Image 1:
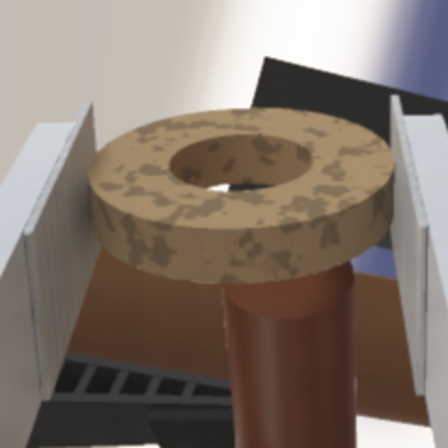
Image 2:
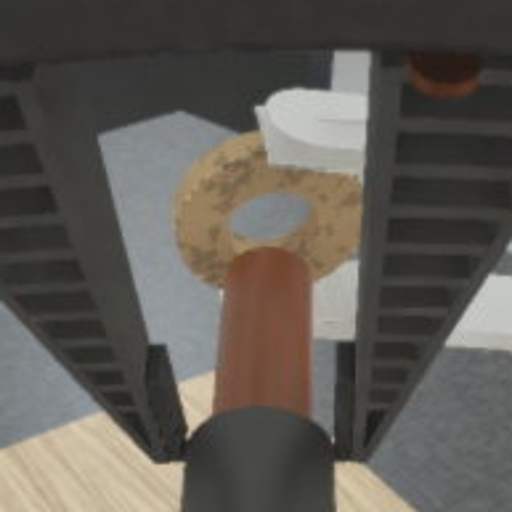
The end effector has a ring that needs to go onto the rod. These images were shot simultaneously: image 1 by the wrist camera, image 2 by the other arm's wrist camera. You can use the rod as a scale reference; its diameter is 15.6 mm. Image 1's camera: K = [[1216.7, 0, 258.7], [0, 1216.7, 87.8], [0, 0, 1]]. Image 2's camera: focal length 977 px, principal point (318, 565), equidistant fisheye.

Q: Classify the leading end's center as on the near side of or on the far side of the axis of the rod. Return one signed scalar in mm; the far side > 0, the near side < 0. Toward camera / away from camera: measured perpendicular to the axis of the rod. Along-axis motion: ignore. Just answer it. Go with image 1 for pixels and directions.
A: 1
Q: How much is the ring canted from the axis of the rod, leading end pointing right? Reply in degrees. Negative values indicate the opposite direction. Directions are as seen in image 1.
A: -1
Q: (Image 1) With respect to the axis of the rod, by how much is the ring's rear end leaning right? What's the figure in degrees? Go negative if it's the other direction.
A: 1
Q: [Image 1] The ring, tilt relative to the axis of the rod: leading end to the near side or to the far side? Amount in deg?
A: near side, 11°
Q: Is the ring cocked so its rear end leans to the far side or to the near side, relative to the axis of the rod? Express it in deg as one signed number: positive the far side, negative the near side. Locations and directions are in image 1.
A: 11
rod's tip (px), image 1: (287, 274)
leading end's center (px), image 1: (243, 212)
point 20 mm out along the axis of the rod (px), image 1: (280, 130)
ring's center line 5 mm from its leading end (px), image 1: (241, 172)
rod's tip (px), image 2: (268, 280)
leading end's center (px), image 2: (272, 228)
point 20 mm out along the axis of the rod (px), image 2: (272, 210)
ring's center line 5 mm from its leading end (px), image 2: (268, 210)
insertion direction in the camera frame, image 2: [0.00, 0.86, -0.52]
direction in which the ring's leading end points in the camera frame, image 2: [0.19, 0.86, -0.48]
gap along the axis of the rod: 9 mm
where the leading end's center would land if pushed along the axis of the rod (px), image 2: (271, 260)
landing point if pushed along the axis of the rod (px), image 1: (247, 272)
